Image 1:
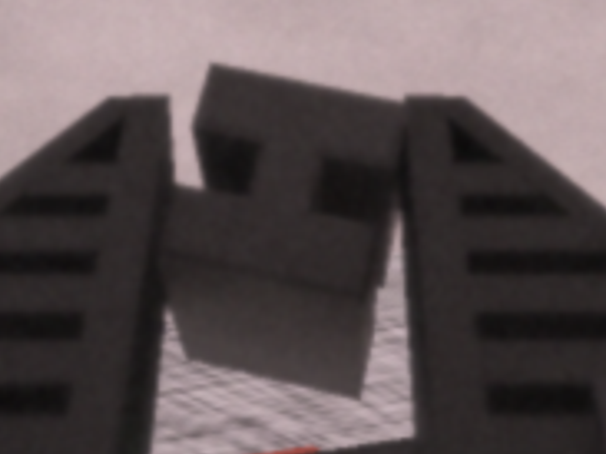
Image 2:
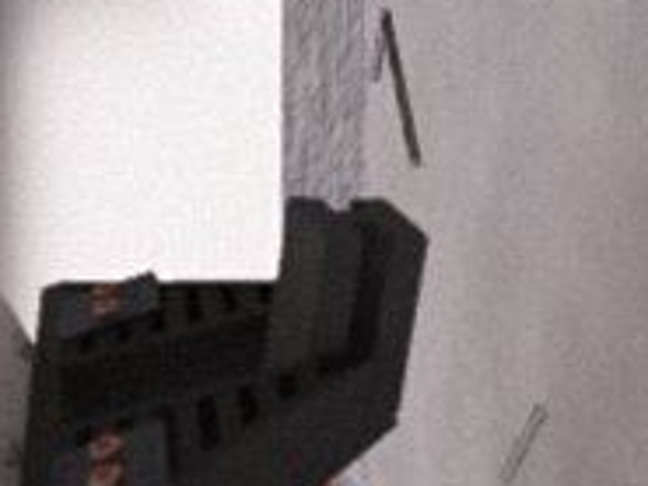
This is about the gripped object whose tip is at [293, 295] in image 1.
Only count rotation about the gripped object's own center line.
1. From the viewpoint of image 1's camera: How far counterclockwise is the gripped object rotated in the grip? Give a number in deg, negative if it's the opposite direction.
-13
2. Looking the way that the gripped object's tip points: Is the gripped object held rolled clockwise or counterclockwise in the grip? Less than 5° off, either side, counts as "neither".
Clockwise
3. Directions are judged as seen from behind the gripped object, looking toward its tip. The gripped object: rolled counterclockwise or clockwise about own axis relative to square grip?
Clockwise
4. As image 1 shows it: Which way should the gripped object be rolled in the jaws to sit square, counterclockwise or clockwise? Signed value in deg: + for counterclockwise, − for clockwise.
13
